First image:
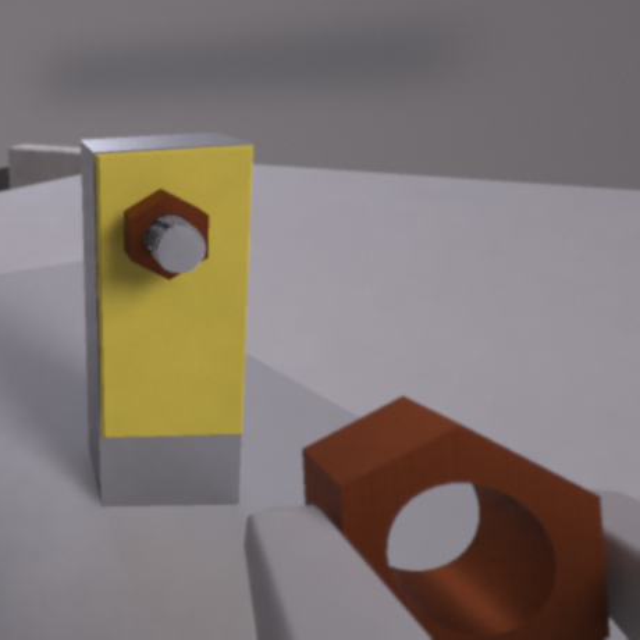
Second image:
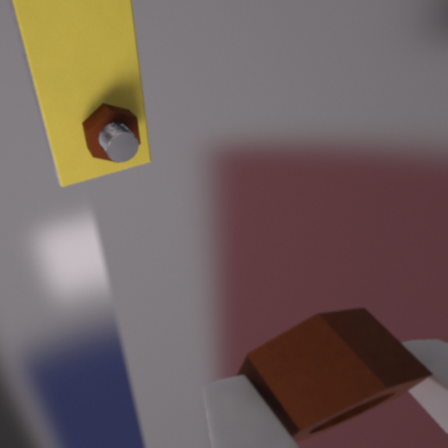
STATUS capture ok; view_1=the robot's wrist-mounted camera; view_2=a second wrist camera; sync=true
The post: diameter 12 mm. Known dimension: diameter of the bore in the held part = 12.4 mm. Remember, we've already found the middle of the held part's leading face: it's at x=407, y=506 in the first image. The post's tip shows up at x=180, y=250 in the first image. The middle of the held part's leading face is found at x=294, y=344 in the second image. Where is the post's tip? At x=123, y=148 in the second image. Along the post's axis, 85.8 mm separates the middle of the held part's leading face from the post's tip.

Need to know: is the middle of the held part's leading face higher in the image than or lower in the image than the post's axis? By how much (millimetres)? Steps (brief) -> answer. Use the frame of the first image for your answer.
Leading end at x=407, y=506, post at x=180, y=250
Gap along the axis ≈ 85.8 mm
Pushed straight on, it lands at x=178, y=258
Its miss has a component of 8.0 px down in the image
Scale that way ≈ 4.1 px/mm
Offset = 8.0 / 4.1 = 2.0 mm
So: 2.0 mm lower
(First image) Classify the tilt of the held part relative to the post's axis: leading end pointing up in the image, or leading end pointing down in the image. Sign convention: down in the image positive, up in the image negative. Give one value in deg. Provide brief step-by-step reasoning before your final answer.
Leading end at x=407, y=506
10 mm back along its center line: x=468, y=557
If it were straight, that would be at x=482, y=588
The difference has a component of 26.5 px up in the image
At about 10.27 px/mm, that's 26.5 / 10.27 = 2.6 mm
Its rear end leans asin(2.6 / 10) = 15° that way, so its leading end points down in the image
So: 15
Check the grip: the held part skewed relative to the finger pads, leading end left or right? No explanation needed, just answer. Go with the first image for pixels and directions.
Right
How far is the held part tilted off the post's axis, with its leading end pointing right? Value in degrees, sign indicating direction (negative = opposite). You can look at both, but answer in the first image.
8
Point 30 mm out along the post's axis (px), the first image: x=224, y=294
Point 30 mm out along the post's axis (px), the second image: x=155, y=187
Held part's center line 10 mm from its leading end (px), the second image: x=349, y=412
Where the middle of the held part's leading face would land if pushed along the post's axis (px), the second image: x=123, y=143
